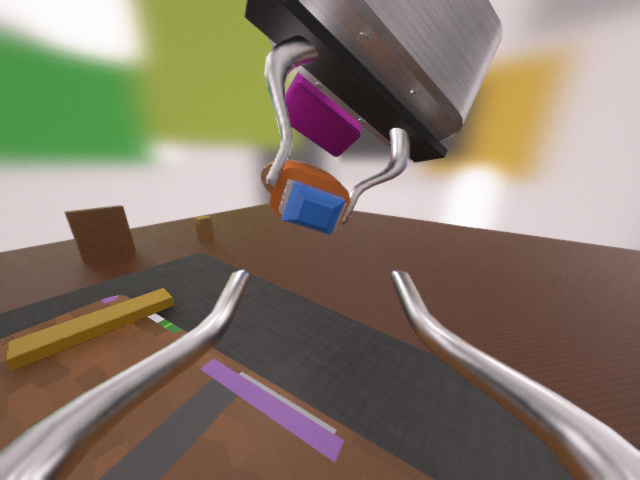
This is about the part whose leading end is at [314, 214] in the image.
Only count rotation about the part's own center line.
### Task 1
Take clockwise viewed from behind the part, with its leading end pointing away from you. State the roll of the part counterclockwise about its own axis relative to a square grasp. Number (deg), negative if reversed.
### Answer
-12
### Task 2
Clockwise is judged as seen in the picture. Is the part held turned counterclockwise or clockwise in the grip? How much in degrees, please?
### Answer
12° counterclockwise
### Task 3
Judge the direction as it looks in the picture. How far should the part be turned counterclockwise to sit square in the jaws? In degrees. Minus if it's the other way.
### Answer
-12
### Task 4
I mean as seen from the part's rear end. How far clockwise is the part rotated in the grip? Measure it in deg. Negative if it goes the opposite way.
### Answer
12
